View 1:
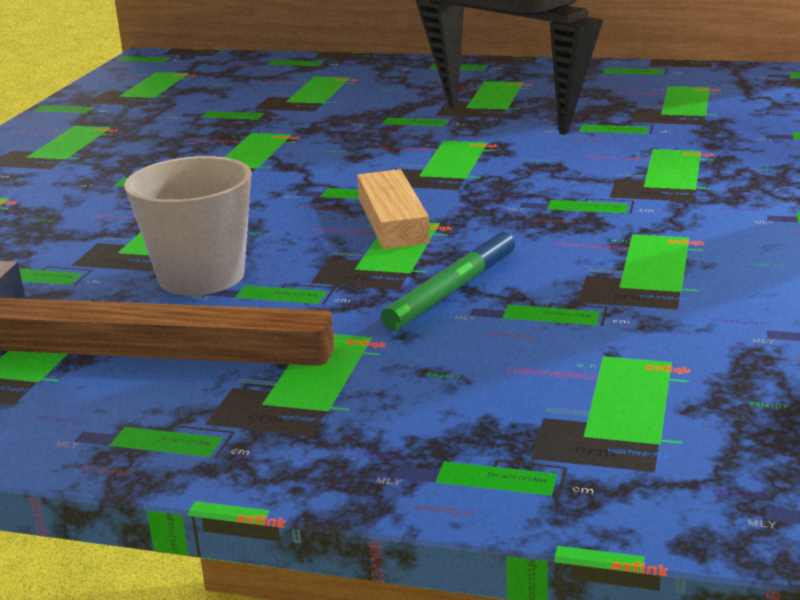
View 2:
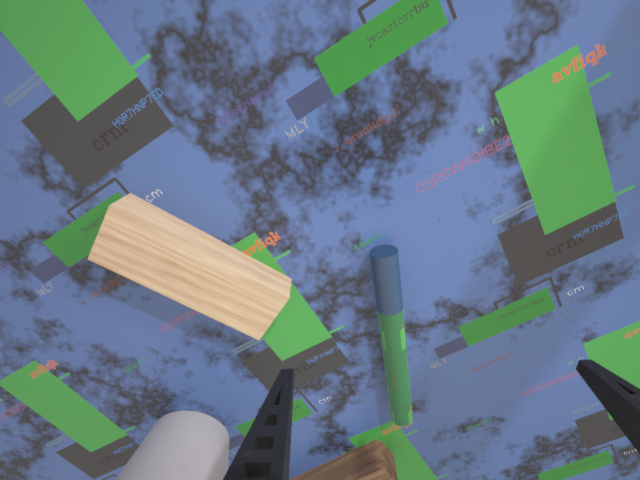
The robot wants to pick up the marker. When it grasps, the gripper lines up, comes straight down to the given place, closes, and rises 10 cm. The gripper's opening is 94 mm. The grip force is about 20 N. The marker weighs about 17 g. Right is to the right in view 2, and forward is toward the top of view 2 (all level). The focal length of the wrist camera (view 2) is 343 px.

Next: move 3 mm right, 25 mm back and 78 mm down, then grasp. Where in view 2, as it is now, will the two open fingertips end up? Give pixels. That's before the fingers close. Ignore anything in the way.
[308, 300] and [473, 295]

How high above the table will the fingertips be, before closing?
21 mm

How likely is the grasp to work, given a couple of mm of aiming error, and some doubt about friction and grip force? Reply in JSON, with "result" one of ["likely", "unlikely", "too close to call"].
{"result": "unlikely"}

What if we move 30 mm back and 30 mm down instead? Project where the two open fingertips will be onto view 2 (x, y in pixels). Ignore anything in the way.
[299, 372] and [510, 366]
